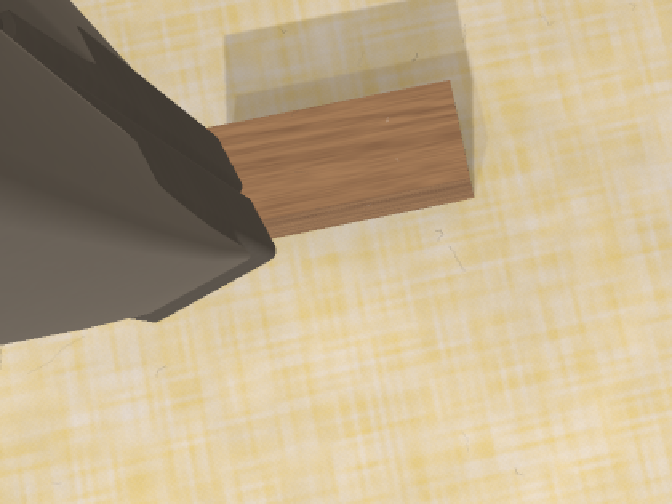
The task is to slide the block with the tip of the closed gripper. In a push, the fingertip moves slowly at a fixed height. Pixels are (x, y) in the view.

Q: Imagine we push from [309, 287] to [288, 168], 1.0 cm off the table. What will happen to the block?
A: It slides, and turns clockwise by about 35° (seen from above).
